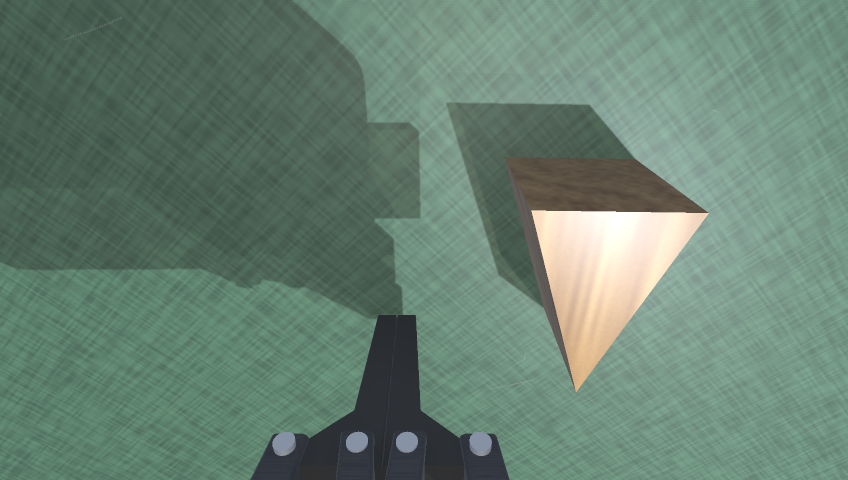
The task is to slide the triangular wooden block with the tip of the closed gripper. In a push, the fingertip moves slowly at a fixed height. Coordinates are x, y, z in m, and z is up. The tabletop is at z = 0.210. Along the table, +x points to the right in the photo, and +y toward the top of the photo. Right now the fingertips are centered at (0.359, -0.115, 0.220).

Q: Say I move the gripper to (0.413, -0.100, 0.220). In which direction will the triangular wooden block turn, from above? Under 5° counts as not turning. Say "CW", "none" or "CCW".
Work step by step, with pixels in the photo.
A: The push goes from (397, 331) to (582, 290).
In the photo, it goes mostly right.
The center of mass is at (578, 243). Projected to the push's height, it's at (569, 229).
The push's line passes below the center of mass.
Pushing right, below the center of mass, turns it counterclockwise.
Answer: CCW

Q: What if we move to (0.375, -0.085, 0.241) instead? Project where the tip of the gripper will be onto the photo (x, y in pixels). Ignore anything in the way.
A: (458, 288)
